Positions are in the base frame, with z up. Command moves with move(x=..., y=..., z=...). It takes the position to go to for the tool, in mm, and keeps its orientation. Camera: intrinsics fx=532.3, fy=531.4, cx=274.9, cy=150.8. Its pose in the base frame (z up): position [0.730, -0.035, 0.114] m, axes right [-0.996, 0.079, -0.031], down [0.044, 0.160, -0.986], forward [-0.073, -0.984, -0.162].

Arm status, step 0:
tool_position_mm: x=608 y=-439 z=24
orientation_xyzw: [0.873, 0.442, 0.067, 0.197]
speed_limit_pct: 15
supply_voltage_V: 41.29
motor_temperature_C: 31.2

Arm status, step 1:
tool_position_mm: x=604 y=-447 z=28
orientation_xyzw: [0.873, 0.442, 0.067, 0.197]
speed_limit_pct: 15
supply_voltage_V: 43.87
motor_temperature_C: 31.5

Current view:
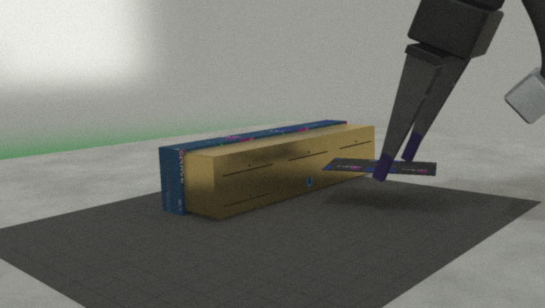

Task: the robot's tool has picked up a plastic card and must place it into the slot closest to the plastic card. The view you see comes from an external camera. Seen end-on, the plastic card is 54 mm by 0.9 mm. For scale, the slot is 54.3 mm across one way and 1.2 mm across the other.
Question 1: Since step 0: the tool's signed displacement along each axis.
x=-4 y=-8 z=4

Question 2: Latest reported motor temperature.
31.5 C

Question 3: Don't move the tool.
move(x=604, y=-447, z=28)
